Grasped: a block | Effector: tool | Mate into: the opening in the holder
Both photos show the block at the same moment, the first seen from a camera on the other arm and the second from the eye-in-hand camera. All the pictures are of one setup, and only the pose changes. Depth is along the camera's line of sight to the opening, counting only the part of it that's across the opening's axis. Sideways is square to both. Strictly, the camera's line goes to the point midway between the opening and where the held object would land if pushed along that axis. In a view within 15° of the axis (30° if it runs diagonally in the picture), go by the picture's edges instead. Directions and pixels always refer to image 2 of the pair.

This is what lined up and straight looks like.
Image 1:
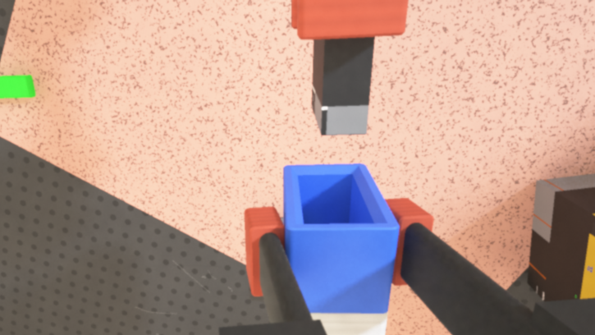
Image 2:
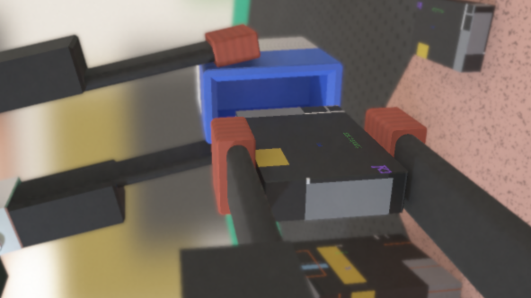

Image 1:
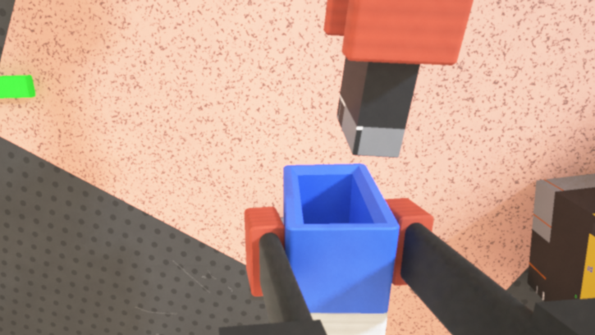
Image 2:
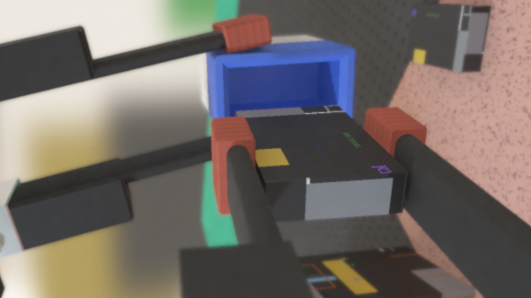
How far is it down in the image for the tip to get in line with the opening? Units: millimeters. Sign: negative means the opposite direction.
-7
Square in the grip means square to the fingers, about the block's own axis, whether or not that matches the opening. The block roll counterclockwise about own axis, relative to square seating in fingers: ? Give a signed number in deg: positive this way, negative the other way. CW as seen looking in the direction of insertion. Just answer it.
0.0
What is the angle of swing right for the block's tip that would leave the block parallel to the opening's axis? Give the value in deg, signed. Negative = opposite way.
-2.4
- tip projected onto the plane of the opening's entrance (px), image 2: (273, 111)

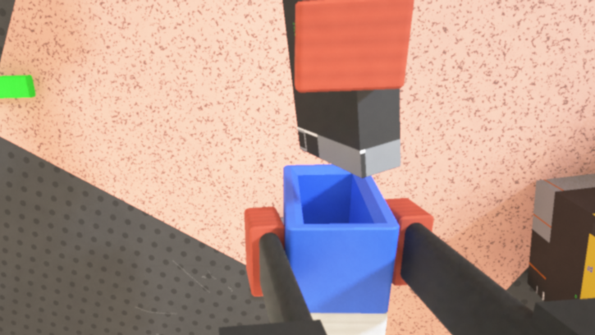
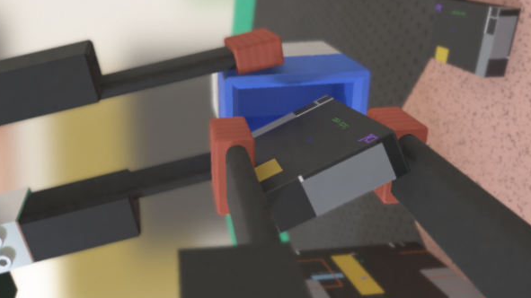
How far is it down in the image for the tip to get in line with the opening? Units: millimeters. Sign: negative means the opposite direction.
-2
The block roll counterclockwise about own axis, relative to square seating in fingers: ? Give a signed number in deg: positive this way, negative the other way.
+23.7
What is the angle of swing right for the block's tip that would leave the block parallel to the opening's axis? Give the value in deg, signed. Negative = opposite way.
-0.7
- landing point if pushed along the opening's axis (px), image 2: (279, 120)

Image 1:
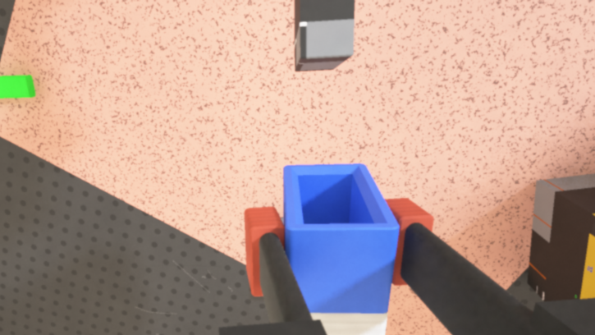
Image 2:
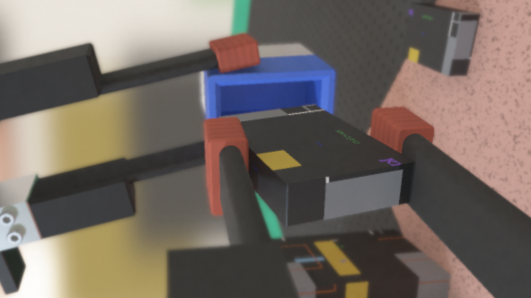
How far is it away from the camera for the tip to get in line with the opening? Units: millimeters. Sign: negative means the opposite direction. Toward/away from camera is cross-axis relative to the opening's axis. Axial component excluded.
+8
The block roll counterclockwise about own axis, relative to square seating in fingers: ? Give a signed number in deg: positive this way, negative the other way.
+0.1
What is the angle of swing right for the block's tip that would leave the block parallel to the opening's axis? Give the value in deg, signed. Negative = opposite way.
+10.7
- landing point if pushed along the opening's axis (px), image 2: (249, 94)

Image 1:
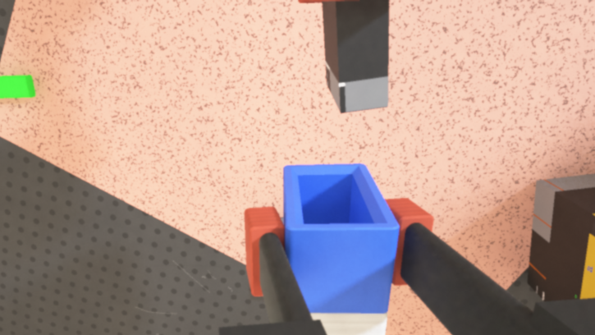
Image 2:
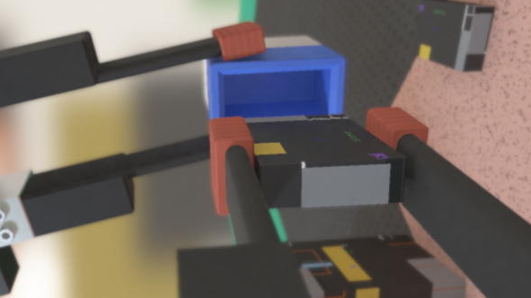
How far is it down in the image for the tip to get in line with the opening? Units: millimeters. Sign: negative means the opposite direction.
-4
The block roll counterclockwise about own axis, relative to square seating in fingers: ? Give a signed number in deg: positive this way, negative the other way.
-0.2
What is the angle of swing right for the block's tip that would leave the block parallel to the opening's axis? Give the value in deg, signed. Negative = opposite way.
-2.5
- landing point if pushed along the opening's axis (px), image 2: (274, 108)
